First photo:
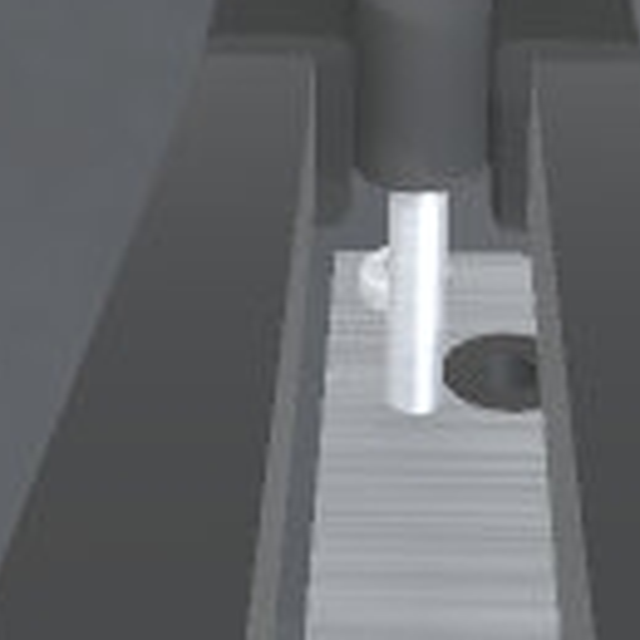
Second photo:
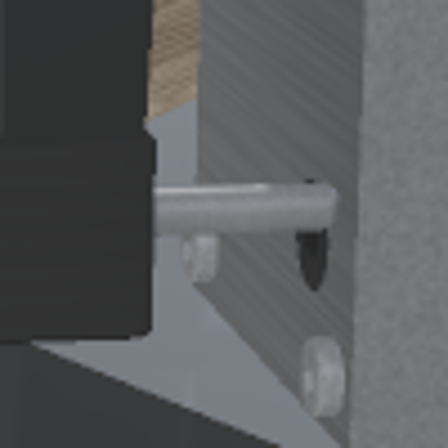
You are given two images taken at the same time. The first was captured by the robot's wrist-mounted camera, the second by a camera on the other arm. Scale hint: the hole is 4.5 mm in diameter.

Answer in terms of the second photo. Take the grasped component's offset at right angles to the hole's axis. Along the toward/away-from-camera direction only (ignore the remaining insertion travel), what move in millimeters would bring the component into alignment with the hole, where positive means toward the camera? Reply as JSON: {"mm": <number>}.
{"mm": -8}
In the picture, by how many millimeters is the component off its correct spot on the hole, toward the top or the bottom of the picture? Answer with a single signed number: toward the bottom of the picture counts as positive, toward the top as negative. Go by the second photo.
-2 mm
